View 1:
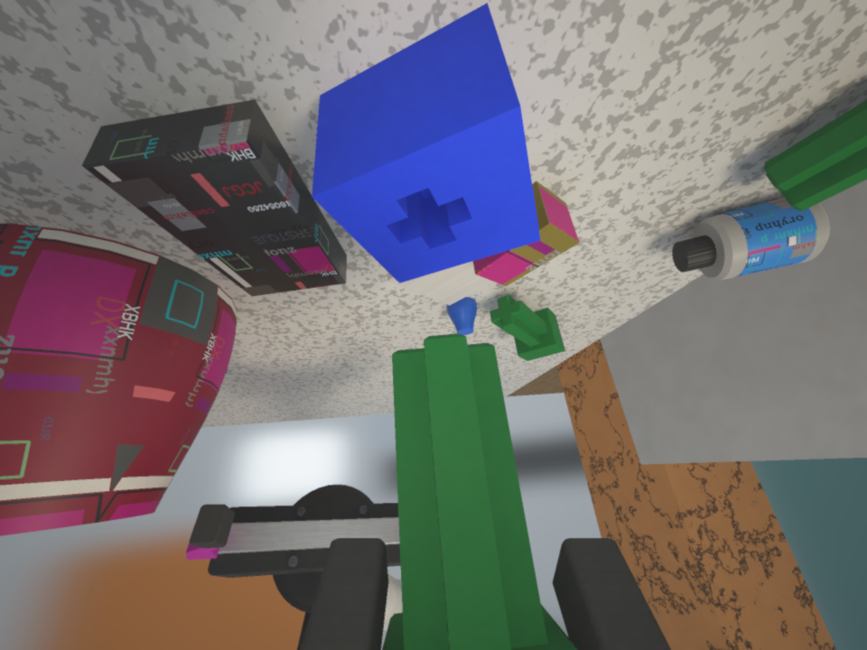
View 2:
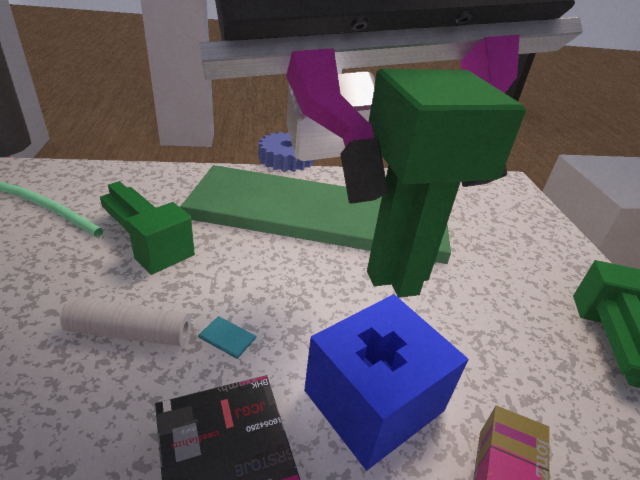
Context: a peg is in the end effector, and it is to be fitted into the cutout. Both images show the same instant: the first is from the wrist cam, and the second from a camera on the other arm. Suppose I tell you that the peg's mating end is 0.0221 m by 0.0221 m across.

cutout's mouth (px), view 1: [429, 222]
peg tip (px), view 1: [442, 350]
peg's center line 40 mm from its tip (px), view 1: [465, 563]
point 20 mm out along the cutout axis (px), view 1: [436, 282]
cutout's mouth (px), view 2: [381, 348]
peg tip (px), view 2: [396, 278]
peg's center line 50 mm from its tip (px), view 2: [428, 159]
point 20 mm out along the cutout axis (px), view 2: [390, 316]
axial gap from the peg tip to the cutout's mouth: 0.039 m
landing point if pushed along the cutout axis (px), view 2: [379, 345]
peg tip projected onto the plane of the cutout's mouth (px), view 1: [427, 217]

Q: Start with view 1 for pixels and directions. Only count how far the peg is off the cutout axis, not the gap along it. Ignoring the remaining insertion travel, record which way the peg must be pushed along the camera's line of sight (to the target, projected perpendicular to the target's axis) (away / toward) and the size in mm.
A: Away, 2 mm

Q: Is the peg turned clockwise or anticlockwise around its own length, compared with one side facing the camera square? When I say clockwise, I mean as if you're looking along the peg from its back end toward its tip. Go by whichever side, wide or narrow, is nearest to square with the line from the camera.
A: clockwise

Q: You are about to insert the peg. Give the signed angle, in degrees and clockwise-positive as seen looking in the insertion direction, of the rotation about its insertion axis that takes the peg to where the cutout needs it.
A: -23°

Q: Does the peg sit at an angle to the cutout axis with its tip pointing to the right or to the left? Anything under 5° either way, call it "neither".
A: neither

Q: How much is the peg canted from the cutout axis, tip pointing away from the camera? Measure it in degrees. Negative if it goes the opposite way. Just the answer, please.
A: 0

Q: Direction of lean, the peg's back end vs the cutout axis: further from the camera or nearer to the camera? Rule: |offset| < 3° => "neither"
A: neither
